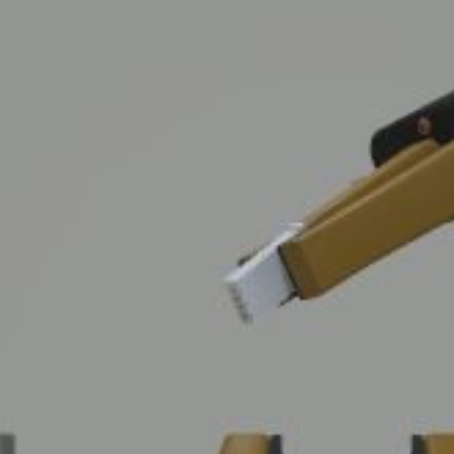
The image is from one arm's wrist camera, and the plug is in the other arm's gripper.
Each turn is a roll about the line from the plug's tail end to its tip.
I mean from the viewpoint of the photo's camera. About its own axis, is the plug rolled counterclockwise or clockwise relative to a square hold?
Clockwise
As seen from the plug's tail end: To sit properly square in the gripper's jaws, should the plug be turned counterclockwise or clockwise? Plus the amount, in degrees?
Clockwise, 12 degrees
